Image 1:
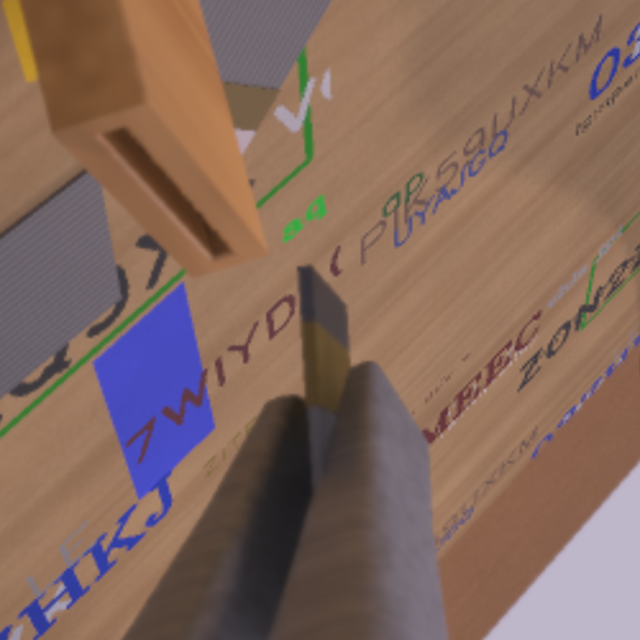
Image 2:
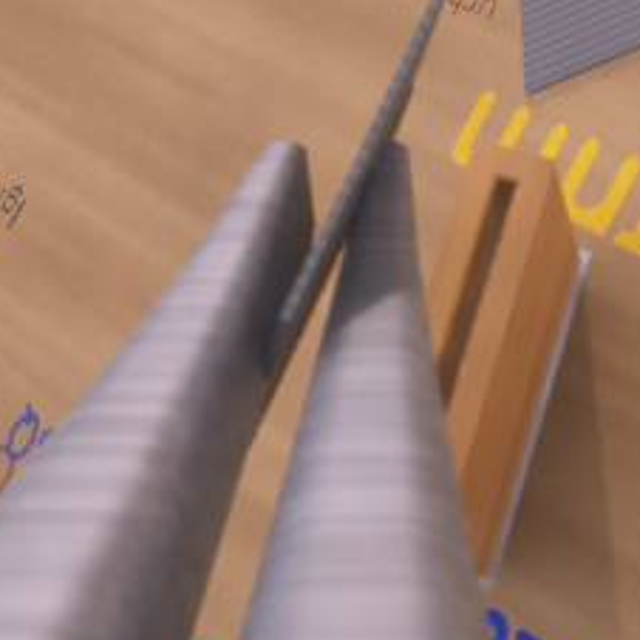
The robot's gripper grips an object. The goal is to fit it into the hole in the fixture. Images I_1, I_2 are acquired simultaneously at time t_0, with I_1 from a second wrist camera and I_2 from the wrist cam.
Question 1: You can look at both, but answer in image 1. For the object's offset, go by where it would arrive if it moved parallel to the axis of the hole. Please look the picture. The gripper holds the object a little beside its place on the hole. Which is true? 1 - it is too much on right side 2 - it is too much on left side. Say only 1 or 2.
1

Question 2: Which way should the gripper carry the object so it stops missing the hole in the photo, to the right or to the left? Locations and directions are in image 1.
It should carry it to the left.

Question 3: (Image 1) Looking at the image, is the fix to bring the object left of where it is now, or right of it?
The fix is to bring it left.

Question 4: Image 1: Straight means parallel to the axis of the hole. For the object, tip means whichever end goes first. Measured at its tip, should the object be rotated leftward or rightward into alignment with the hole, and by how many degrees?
Leftward, 12°

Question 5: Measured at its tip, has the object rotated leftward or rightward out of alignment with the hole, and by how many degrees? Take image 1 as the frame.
Rightward, 12°

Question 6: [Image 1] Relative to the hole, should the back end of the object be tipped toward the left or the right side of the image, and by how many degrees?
Toward the right side, 12 degrees

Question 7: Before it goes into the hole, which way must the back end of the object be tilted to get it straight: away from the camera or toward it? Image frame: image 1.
The back end must be tilted 14° toward the camera.

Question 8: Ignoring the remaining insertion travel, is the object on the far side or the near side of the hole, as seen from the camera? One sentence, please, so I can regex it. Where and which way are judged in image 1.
It is on the near side.

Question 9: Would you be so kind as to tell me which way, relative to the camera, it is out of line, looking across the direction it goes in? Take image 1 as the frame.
Toward the camera

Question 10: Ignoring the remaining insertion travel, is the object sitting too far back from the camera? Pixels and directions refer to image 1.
No.
